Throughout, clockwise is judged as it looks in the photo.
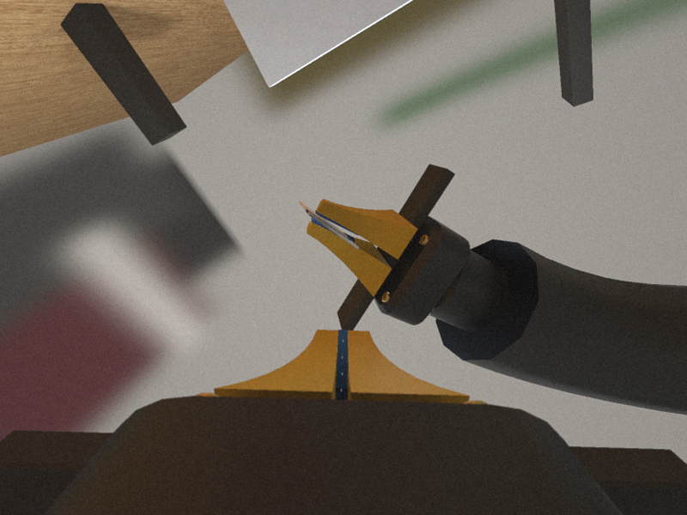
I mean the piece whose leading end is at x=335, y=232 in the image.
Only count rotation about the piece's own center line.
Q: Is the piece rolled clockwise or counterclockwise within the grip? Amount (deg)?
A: 9 deg clockwise
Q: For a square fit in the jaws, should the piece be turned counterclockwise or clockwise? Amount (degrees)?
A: 9 deg counterclockwise
